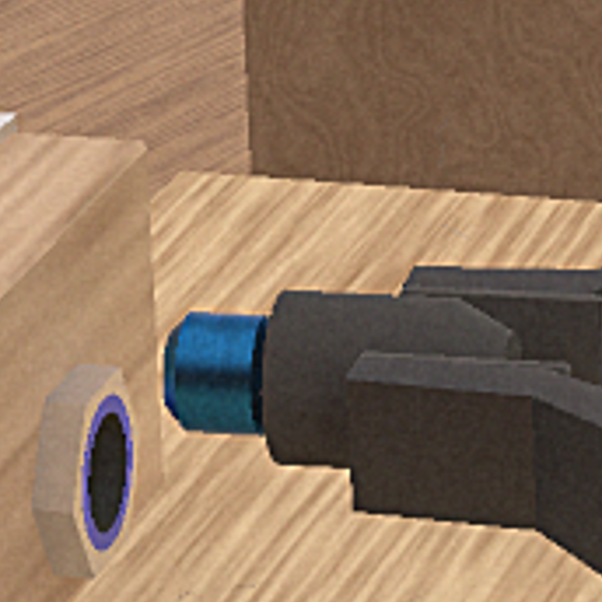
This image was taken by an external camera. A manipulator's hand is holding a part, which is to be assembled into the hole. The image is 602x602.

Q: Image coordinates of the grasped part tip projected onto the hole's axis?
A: [185, 480]
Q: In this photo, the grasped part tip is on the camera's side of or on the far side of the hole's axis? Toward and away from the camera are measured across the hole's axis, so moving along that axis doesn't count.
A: camera's side
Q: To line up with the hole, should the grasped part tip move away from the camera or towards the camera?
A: away
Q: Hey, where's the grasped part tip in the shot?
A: [172, 370]
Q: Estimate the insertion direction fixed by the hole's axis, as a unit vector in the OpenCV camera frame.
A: [-0.90, -0.03, 0.43]
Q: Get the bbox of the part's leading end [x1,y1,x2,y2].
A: [161, 328, 183, 412]
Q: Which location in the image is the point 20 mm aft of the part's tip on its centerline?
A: [329, 379]
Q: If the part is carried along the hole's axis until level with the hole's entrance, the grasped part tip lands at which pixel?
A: [93, 363]
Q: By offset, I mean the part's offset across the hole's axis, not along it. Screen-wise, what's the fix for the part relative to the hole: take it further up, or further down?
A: Take it further down on the screen.
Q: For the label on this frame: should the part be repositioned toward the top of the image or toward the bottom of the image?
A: Bottom
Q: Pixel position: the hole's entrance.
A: [107, 472]
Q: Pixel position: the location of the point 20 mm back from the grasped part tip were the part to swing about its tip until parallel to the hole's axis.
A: [327, 384]
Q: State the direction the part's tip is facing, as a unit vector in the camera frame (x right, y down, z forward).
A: [-0.92, -0.01, 0.39]
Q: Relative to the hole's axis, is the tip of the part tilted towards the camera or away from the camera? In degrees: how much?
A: towards, 3°
